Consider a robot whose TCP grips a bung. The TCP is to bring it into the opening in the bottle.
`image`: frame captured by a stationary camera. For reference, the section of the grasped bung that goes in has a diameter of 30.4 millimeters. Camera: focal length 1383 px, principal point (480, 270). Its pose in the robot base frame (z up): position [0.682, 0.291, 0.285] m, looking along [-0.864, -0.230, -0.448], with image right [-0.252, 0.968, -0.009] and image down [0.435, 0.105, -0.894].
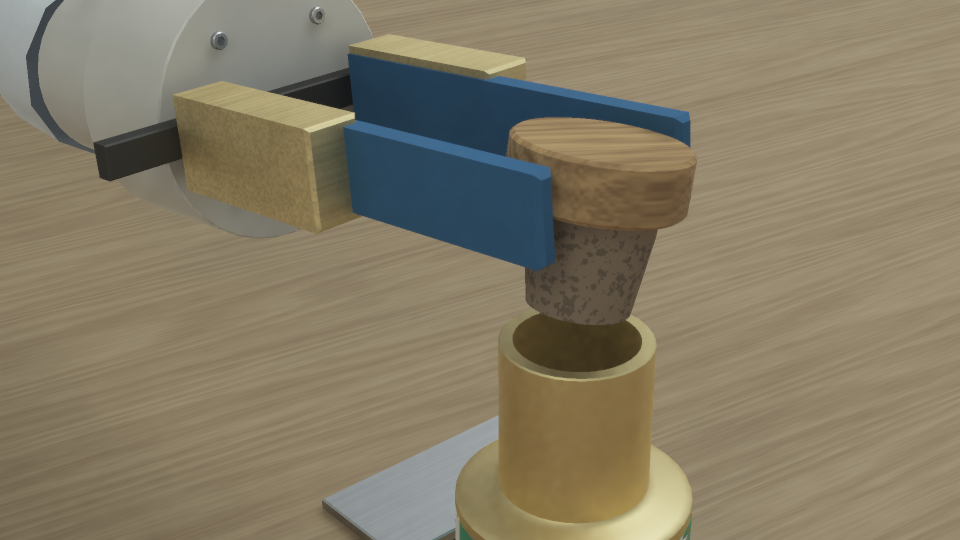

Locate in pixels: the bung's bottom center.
(578, 304)
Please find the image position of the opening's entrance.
(577, 338)
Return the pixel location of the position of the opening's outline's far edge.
(577, 308)
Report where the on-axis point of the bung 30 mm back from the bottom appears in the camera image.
(597, 181)
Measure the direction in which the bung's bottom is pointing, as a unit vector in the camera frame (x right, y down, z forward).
[-0.12, 0.94, 0.33]
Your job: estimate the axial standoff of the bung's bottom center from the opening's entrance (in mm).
9 mm
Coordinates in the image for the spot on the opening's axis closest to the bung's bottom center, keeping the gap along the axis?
(577, 304)
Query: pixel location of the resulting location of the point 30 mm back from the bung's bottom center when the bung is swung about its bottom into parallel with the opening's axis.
(581, 186)
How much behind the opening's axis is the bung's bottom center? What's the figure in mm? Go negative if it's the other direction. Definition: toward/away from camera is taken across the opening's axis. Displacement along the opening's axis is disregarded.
0
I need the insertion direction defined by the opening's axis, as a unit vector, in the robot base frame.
[0.00, 0.00, -1.00]
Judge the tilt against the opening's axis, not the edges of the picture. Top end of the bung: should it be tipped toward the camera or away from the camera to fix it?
toward
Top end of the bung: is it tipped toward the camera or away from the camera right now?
away
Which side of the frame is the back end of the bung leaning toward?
Right
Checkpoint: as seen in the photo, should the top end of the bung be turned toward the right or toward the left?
left
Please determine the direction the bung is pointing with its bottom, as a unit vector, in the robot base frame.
[0.16, -0.10, -0.98]
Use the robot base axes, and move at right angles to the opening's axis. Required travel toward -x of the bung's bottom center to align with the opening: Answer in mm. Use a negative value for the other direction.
0
